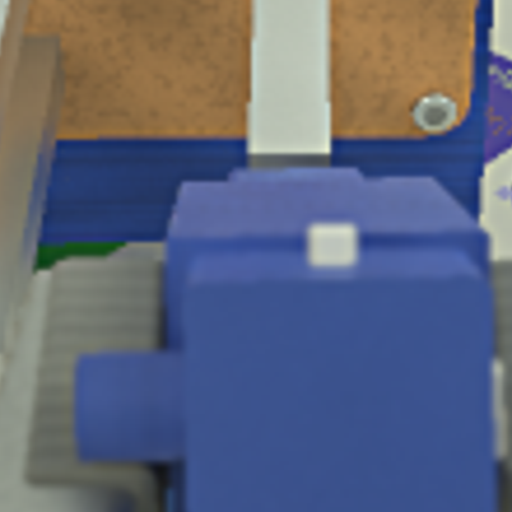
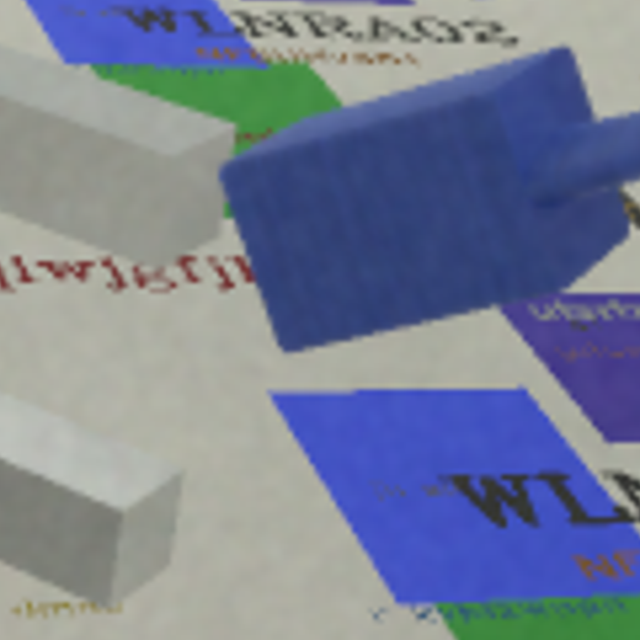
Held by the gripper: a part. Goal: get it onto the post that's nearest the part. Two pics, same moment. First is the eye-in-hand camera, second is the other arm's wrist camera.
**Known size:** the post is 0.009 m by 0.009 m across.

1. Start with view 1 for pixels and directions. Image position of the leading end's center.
(295, 234)
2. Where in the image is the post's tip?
(289, 186)
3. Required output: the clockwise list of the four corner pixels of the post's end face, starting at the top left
(248, 154), (330, 153), (330, 218), (250, 218)
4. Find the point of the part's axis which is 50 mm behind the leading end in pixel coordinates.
(314, 316)
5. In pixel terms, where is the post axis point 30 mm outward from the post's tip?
(288, 372)
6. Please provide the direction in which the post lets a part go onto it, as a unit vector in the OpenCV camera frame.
[-0.01, -0.61, 0.79]
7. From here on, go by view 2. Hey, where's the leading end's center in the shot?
(292, 234)
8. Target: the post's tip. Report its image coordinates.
(197, 197)
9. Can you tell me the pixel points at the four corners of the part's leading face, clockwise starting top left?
(212, 167), (304, 116), (366, 296), (280, 358)
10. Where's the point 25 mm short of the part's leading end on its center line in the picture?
(602, 155)
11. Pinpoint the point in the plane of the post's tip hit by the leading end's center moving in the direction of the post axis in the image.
(201, 201)
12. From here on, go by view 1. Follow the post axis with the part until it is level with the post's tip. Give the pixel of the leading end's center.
(295, 190)
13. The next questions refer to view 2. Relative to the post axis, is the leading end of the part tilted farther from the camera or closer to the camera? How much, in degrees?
farther, 12.4 degrees
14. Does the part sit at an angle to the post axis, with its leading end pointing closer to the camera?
no
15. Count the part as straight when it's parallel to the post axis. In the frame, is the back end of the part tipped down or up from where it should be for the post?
up
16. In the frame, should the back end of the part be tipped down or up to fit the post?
down
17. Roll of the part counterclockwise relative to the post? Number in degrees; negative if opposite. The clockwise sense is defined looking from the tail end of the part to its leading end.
0.0
